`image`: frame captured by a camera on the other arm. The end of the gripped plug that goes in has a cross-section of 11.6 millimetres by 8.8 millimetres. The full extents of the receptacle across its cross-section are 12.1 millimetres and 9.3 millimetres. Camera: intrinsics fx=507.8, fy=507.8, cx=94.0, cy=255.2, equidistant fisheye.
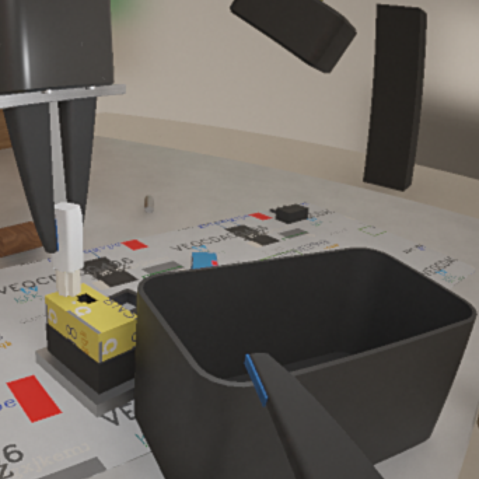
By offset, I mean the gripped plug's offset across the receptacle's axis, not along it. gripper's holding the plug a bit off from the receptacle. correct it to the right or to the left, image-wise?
to the right
